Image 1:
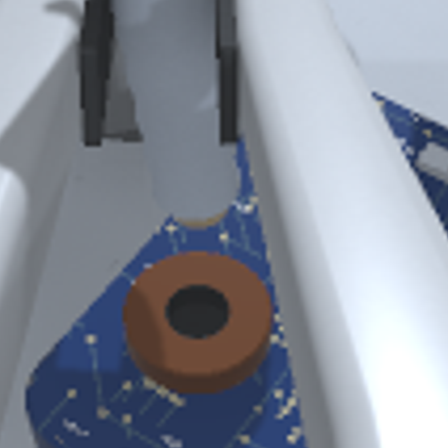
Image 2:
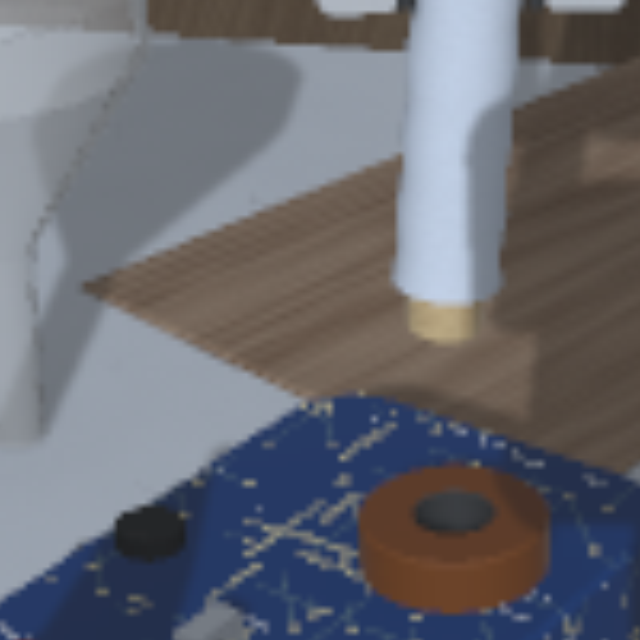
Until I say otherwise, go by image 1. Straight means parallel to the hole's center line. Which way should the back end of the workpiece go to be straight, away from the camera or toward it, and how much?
Away from the camera, 2 degrees.
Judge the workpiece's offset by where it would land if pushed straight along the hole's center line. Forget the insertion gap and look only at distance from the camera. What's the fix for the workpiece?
Move it toward the camera.
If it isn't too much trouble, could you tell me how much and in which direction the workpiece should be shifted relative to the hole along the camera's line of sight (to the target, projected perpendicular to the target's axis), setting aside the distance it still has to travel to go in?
2.5 mm toward the camera
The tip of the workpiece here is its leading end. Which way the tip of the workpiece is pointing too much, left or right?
It points too much to the right.
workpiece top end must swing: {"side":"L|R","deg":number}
{"side":"R","deg":5}
